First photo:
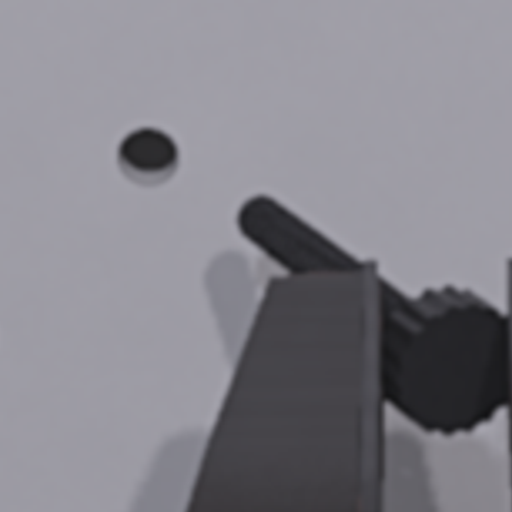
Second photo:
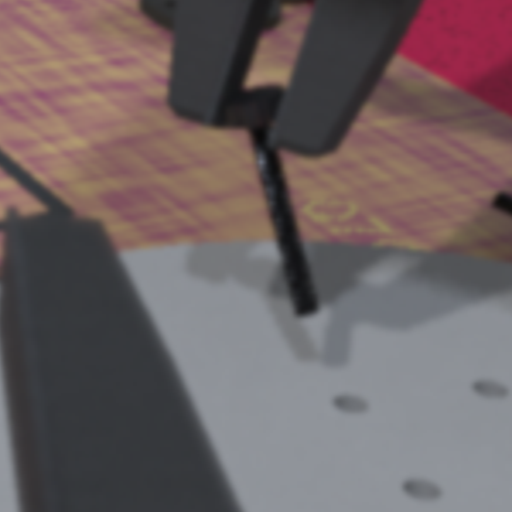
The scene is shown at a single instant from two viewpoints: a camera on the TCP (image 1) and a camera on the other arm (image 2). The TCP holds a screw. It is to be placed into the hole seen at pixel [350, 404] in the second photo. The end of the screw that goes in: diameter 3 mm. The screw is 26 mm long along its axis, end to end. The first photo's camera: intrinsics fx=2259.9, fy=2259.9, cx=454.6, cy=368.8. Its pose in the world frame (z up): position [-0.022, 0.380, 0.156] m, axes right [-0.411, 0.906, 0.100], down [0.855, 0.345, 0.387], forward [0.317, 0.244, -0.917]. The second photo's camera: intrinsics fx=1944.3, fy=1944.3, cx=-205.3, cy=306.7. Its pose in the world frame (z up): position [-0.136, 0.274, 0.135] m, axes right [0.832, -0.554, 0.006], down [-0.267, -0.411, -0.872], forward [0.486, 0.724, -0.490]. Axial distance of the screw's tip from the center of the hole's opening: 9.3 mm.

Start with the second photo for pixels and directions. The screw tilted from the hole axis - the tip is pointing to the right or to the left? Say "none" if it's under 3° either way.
right
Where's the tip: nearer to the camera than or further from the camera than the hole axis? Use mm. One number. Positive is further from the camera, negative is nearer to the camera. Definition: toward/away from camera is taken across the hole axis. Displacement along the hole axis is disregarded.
+3
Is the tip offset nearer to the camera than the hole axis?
no
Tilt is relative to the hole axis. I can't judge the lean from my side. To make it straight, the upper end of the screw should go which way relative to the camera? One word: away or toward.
toward
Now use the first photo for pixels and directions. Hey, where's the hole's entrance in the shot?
(148,157)
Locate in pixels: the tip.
(258,217)
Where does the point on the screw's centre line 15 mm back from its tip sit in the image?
(367,299)
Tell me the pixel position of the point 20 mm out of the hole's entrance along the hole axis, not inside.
(139,268)
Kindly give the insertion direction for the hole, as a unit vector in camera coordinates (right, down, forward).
[-0.10, -0.39, 0.92]
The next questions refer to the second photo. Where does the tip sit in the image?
(307,312)
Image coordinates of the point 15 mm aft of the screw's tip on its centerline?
(275,188)
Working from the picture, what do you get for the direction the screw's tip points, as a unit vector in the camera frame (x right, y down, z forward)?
[0.31, 0.91, 0.28]
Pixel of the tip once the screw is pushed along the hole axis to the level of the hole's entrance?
(296,383)
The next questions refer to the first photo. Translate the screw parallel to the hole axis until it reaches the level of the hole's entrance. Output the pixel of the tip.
(255,169)
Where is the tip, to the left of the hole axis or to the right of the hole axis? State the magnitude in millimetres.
right, 7 mm
